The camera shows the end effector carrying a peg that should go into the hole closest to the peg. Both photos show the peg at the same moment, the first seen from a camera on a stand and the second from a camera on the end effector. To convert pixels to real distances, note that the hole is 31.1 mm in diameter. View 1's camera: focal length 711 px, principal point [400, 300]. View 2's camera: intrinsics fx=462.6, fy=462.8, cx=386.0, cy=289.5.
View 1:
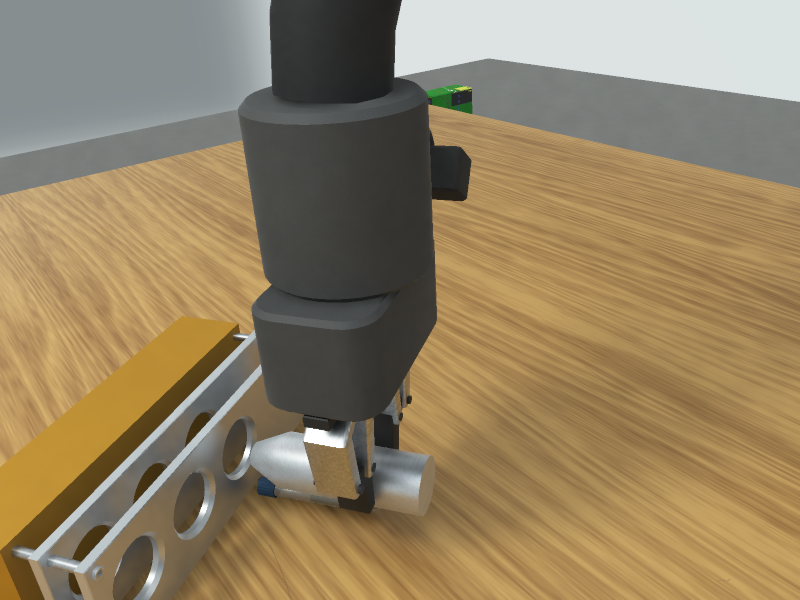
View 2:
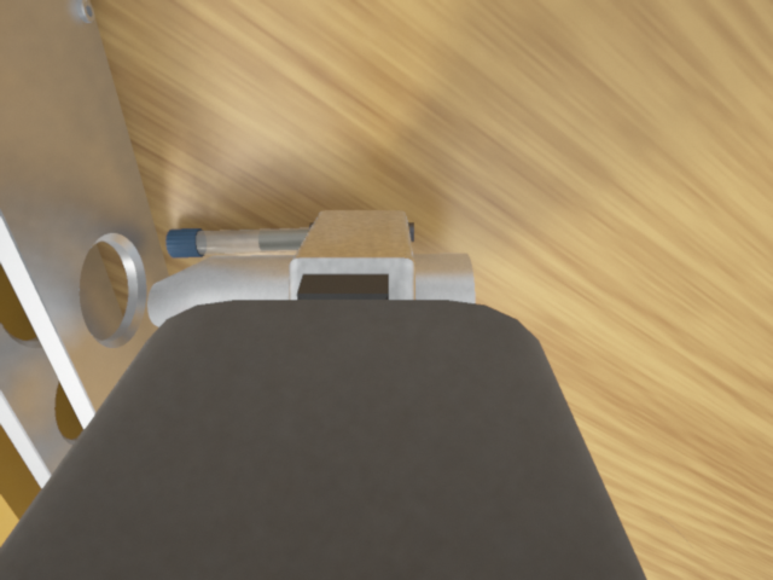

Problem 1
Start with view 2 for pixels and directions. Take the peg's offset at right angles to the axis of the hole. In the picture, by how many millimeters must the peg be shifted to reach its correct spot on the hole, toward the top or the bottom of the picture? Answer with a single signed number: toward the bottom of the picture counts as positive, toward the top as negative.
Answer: -4 mm
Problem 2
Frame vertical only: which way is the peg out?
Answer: Toward the bottom
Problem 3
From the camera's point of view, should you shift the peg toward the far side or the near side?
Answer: The near side
